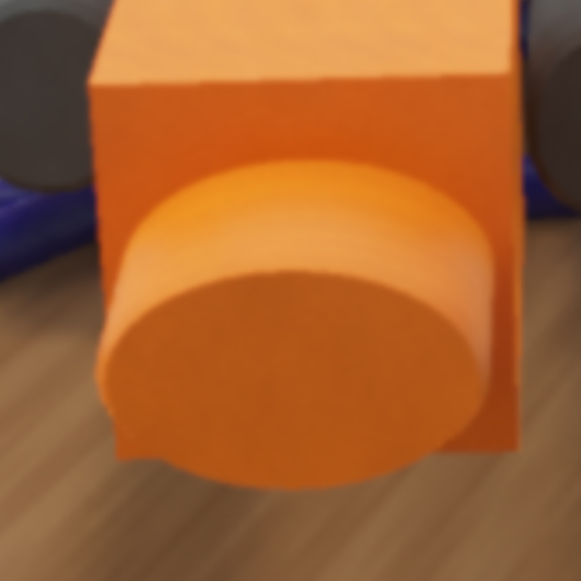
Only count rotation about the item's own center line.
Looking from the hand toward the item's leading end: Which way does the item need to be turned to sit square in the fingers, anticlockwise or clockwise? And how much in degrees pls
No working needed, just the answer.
Anticlockwise, 4°
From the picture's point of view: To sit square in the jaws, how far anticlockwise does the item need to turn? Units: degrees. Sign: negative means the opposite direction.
-4
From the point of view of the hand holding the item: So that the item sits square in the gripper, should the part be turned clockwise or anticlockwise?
Anticlockwise
